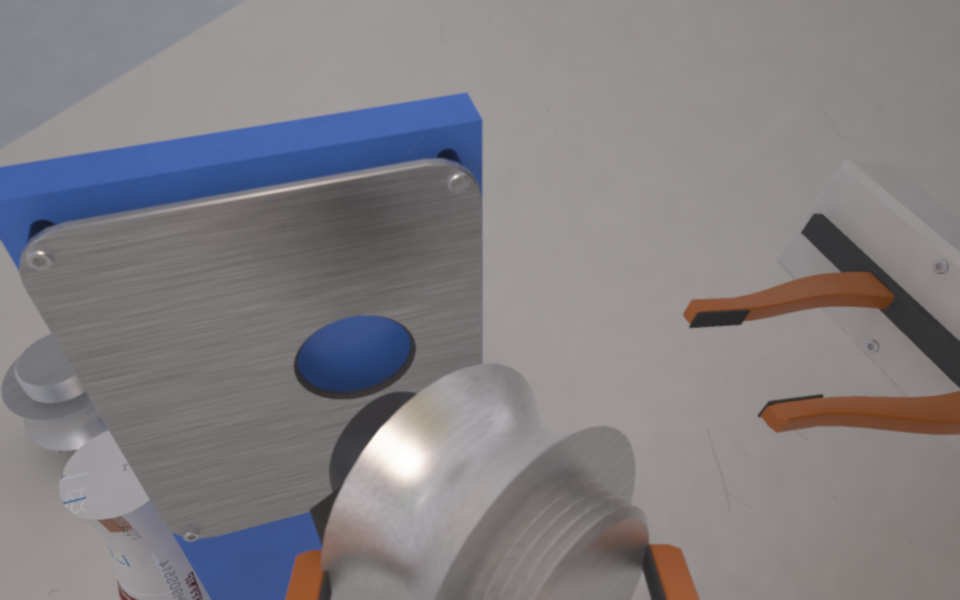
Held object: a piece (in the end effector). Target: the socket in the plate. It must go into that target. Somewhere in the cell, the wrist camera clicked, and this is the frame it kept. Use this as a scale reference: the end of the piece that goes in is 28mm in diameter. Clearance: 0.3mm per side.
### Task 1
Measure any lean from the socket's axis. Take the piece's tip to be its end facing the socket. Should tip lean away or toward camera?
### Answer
toward
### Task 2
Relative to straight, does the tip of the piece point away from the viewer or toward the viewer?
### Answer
away
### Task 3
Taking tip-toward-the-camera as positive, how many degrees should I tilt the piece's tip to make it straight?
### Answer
9 degrees
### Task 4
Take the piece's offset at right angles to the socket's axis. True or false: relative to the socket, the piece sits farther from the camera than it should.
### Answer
False
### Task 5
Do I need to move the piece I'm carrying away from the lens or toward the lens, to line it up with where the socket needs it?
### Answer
I need to move it away from the lens.
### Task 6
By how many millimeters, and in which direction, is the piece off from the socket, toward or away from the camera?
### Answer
6 mm toward the camera
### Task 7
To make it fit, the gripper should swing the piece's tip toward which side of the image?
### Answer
Right
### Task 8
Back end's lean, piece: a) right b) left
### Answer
a
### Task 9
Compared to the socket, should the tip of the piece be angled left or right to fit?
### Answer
Right.
